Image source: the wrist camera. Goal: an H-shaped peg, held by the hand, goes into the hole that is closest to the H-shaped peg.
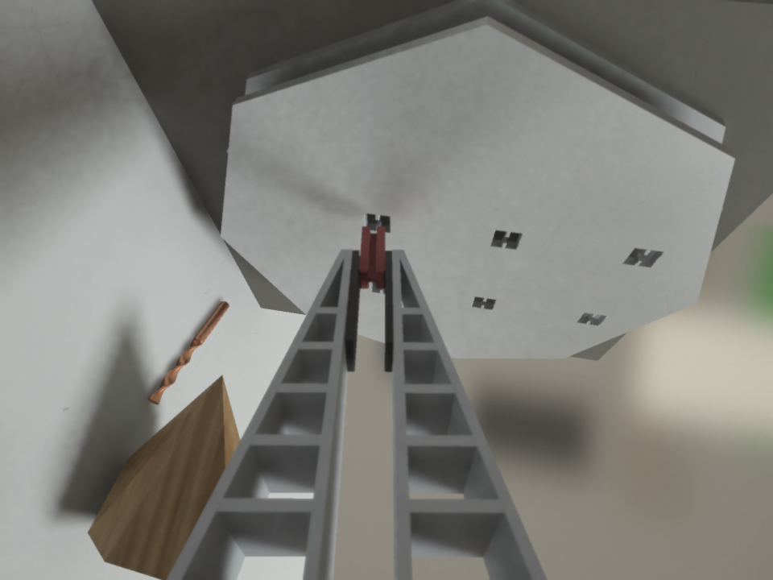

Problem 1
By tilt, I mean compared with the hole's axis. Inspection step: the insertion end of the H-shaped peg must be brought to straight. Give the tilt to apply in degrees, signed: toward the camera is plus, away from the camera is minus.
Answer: 18.3°

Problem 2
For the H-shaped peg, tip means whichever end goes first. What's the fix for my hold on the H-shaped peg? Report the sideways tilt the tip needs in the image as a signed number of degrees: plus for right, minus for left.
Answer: 6.9°

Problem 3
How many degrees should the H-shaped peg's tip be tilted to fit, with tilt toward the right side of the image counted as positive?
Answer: 6.9°
